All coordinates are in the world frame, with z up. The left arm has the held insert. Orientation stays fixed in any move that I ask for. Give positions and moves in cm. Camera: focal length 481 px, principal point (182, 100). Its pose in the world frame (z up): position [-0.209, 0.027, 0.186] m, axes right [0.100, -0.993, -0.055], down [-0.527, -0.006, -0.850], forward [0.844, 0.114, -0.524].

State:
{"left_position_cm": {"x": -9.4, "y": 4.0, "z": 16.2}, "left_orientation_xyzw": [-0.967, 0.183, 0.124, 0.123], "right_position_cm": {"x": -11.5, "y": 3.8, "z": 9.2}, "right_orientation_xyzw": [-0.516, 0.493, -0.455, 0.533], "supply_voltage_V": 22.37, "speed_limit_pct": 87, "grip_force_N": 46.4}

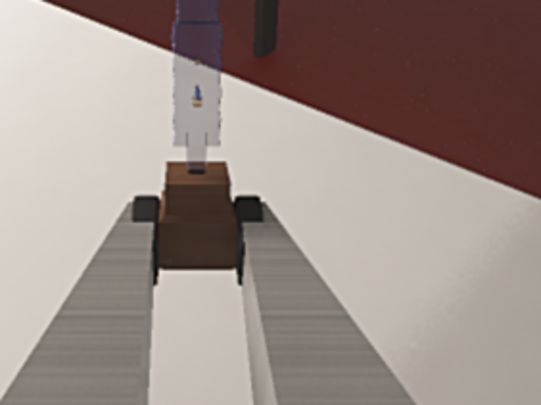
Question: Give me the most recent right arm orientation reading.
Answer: [-0.516, 0.493, -0.455, 0.533]
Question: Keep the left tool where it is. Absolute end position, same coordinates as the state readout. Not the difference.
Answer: {"x": -9.4, "y": 4.0, "z": 16.2}
